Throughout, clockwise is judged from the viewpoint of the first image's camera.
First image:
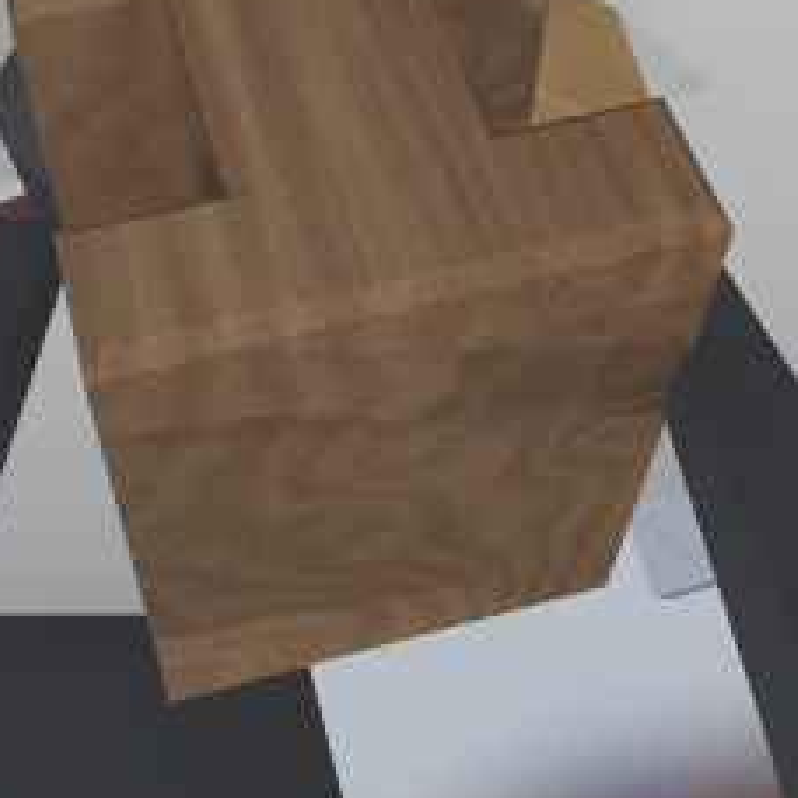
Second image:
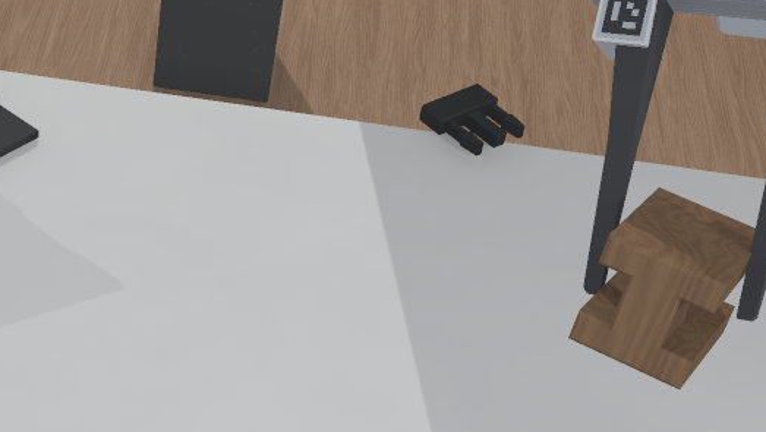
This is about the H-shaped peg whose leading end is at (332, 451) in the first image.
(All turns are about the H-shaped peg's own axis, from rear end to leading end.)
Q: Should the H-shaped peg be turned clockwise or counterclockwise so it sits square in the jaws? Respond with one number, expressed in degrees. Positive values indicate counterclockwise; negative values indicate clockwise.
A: -16

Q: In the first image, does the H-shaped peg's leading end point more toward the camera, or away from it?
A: away
